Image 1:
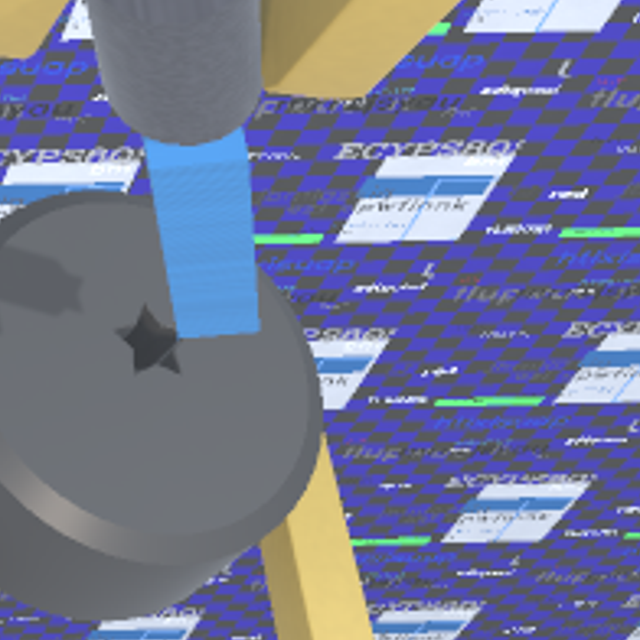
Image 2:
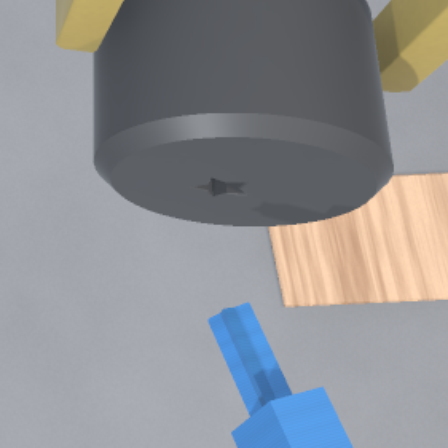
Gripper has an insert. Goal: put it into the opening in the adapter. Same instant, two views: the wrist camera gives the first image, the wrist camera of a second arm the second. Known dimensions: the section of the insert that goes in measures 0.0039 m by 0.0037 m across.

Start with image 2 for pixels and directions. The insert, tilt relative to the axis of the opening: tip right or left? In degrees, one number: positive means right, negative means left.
-22

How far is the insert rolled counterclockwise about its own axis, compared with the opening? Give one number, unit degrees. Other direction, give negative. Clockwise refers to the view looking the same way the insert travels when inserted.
0

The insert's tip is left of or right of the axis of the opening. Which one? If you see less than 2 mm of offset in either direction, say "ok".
ok

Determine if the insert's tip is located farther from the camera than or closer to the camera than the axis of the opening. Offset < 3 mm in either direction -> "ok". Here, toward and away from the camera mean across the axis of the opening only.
ok
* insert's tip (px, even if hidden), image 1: (207, 286)
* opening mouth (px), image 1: (152, 341)
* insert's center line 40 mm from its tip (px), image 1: (180, 72)
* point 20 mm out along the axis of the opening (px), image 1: (257, 227)
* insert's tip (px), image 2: (230, 311)
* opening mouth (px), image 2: (221, 188)
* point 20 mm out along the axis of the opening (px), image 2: (236, 430)
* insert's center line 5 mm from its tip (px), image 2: (257, 371)
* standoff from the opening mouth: 10.8 mm
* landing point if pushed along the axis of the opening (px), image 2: (222, 187)
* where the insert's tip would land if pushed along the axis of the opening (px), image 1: (153, 345)
